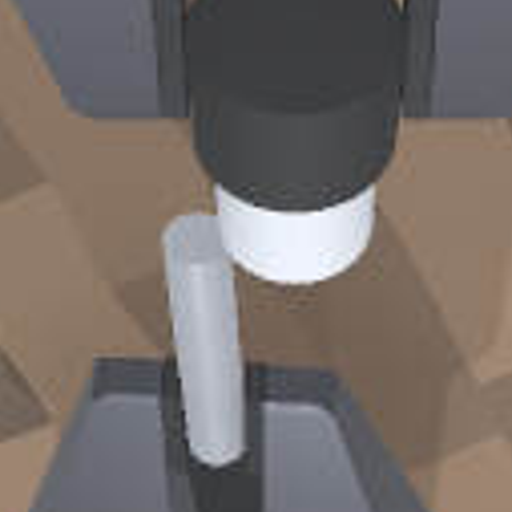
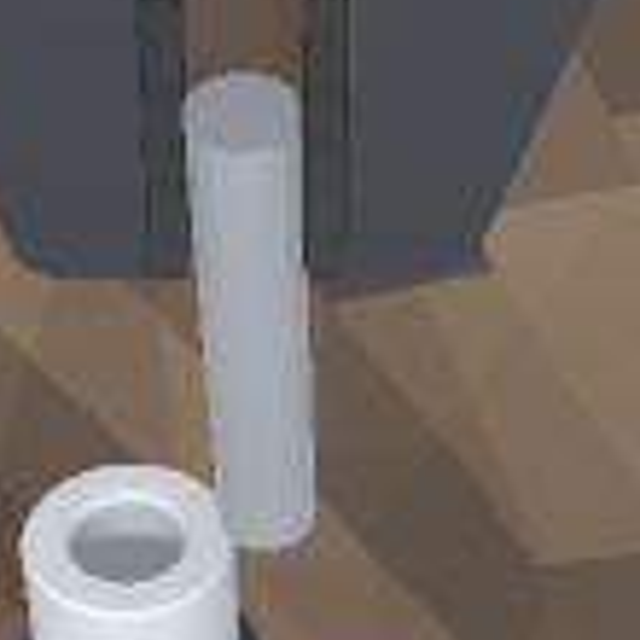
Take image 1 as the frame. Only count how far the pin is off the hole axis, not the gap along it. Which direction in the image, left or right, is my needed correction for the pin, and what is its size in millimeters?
Right, 9 mm
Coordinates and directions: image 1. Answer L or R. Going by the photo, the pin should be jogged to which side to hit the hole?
R
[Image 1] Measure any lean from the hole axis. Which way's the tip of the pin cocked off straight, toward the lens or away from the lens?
Away
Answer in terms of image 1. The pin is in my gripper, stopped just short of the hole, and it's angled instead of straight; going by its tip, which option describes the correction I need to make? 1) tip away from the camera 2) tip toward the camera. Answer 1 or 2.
2
